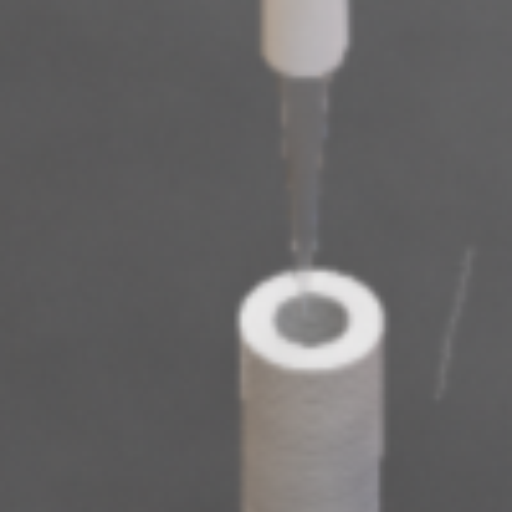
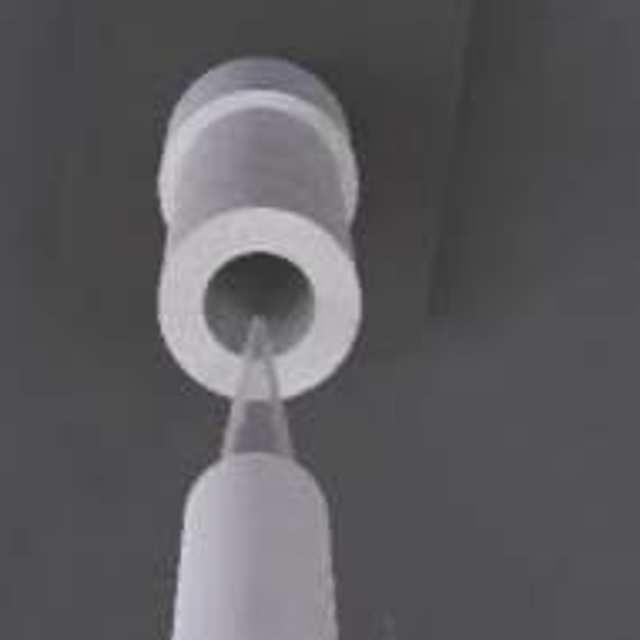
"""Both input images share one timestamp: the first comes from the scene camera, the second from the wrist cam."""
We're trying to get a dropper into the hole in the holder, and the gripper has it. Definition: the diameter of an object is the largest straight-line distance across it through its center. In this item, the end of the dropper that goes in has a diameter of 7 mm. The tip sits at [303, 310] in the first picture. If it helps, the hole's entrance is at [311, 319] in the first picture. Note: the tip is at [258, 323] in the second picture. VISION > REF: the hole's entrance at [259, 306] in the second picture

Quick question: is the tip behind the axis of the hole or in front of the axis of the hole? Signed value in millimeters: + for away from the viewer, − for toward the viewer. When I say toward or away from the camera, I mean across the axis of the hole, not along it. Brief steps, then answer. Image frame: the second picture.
The second picture: tip at [258, 323], hole at [259, 306]
The first picture: tip at [303, 310], hole at [311, 319]
Let g be the gap along the axis, d the offset away from the second picture's camera, and s the offset to the right in the second picture
s ≈ -0.1 mm
In the second picture it looks 1.6 mm out along the axis: 0.3 g + 0.95 d = 1.6
In the first picture it looks 1.3 mm out along the axis: 0.72 g + 0.31 d - 0.62 s = 1.3
Solving: g = 1.2 mm, d = 1.3 mm
So: 1.3

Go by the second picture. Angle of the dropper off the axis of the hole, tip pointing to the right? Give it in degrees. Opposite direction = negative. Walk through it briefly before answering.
Tip at [258, 323]
50 mm back along its center line: [256, 541]
If it were straight, that would be at [260, 540]
The difference has a component of 4.1 px to the left
At about 14.18 px/mm, that's 4.1 / 14.18 = 0.3 mm
Its rear end leans asin(0.3 / 50) = 0° that way
So: 0
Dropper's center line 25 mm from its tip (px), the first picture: [303, 172]
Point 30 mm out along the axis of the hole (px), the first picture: [312, 155]
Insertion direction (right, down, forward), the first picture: [-0.02, 0.74, 0.67]
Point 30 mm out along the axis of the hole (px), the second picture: [260, 417]
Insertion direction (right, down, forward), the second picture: [0.00, -0.30, 0.96]
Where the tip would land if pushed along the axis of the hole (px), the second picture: [258, 319]
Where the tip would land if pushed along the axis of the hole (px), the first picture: [303, 316]
